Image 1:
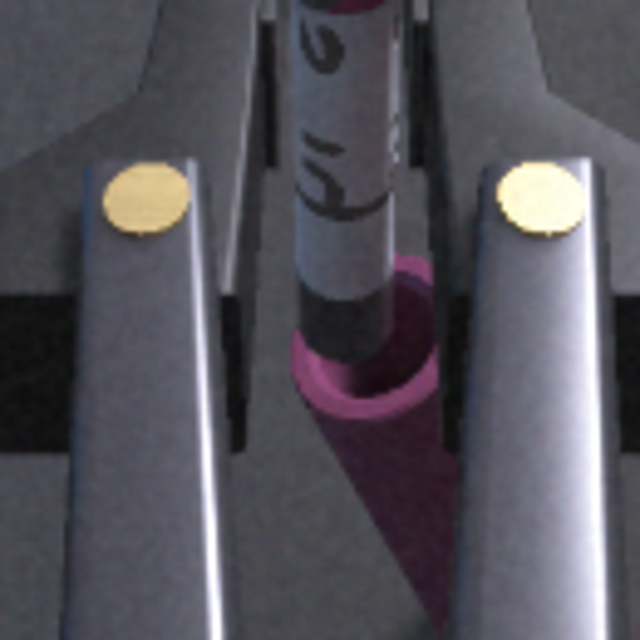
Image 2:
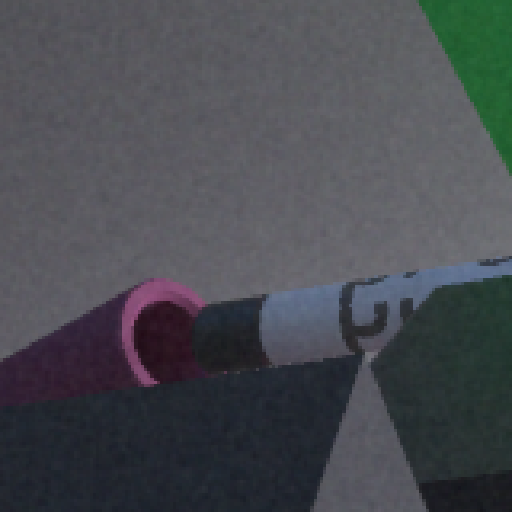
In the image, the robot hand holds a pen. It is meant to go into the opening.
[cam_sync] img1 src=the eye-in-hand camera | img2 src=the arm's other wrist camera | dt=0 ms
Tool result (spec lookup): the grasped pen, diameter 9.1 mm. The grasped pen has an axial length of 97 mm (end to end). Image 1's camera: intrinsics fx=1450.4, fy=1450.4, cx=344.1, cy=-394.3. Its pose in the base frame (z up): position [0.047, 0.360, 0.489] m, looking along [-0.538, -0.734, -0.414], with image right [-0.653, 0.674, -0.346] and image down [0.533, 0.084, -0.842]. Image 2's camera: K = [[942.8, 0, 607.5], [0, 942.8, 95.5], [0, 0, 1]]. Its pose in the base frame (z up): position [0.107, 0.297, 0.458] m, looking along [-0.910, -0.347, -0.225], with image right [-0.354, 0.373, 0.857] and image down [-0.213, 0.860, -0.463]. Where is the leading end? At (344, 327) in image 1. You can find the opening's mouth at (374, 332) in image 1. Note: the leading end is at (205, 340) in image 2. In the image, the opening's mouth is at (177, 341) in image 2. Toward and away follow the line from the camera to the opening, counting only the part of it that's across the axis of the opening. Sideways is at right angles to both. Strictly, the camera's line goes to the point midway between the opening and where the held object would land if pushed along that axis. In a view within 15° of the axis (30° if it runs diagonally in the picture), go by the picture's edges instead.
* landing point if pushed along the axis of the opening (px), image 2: (160, 363)
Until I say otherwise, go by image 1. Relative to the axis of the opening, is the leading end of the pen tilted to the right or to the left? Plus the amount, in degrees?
18° left
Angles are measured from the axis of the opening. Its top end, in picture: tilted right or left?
right
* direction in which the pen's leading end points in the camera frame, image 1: [0.00, 0.89, 0.45]
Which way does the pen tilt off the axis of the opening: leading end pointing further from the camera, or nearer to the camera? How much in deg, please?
9° further
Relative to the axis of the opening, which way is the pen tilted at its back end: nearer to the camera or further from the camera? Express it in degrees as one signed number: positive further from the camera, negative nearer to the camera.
-9
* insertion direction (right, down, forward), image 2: [-0.86, 0.46, 0.23]
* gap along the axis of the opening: 8 mm
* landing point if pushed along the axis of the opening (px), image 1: (371, 376)
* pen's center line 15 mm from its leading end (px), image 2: (316, 323)
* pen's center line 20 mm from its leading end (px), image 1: (344, 179)
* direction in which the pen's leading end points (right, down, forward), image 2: [-0.98, 0.17, 0.08]
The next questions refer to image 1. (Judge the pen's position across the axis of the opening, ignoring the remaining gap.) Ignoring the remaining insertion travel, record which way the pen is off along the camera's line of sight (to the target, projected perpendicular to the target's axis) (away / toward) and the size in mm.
Toward, 4 mm
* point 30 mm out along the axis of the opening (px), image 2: (354, 246)
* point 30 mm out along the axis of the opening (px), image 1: (266, 129)
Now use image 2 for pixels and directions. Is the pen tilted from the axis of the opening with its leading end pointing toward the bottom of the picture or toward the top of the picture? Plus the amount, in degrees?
18° up
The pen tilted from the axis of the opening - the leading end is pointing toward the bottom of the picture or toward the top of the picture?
up
